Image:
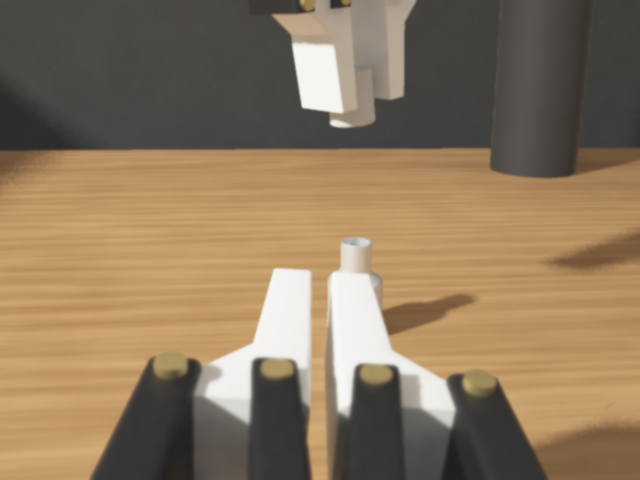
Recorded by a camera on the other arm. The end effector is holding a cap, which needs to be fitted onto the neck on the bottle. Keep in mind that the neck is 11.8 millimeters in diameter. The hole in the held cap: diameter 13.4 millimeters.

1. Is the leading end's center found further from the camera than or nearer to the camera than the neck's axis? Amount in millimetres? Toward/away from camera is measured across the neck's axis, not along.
Further, 2 mm
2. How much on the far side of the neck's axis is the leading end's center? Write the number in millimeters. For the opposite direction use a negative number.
2
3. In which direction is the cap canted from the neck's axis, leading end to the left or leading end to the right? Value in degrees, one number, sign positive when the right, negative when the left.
5
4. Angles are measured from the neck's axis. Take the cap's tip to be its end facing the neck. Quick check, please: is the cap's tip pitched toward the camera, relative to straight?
No
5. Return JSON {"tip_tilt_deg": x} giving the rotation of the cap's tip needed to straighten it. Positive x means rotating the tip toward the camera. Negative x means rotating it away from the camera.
{"tip_tilt_deg": 5}
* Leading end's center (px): (352, 122)
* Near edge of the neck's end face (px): (356, 246)
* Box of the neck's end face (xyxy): [341, 237, 372, 246]
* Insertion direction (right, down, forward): [-0.01, 0.95, 0.30]
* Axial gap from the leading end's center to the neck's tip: 45 mm
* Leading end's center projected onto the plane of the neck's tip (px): (349, 240)
